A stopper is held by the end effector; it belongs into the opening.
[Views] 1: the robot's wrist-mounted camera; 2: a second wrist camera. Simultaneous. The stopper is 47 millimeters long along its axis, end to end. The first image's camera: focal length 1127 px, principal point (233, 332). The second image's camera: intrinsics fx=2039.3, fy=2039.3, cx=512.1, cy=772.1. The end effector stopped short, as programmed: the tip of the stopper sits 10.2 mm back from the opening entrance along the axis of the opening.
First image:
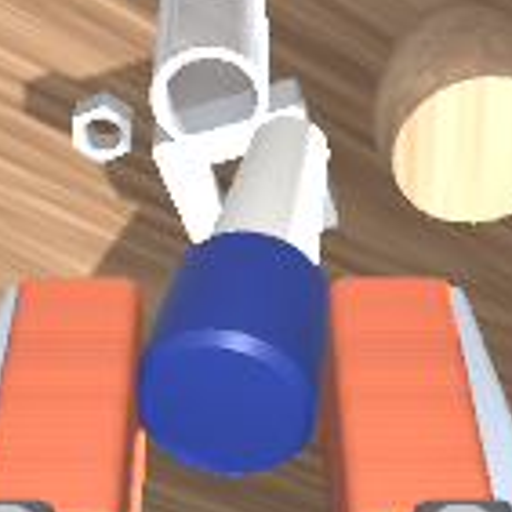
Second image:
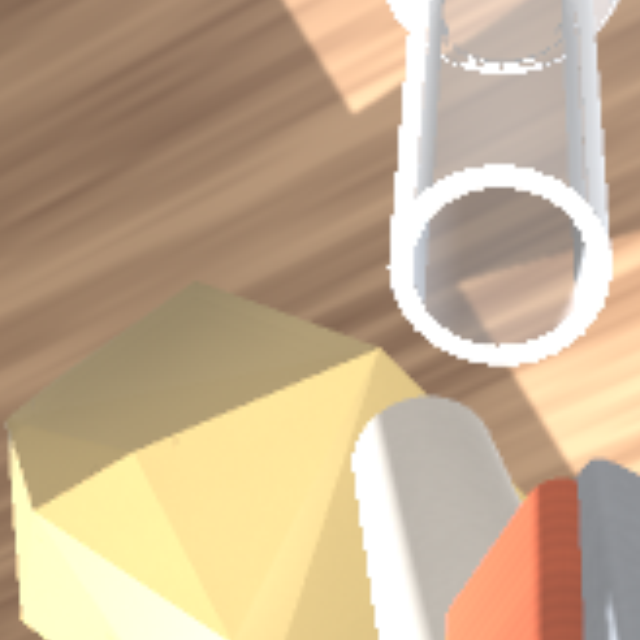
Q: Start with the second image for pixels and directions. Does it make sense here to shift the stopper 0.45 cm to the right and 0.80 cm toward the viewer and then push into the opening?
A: Not yet. Swing the stopper's tail end 10 degrees to the left and 5 degrees away from the viewer, pivoting on its tip. Then make that move, and slide it straight in.
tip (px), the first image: (288, 151)
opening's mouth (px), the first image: (210, 100)
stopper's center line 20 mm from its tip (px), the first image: (265, 242)
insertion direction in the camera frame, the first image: [0.00, -0.69, 0.73]
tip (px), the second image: (423, 459)
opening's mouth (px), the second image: (500, 269)
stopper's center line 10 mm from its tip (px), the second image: (448, 542)
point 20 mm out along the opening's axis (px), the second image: (498, 444)
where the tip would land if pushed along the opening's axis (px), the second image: (428, 372)
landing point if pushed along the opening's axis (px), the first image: (285, 103)

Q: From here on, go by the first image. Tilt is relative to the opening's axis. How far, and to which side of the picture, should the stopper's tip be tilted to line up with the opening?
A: 9° to the left

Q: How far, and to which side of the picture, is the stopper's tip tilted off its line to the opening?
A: 9° to the right
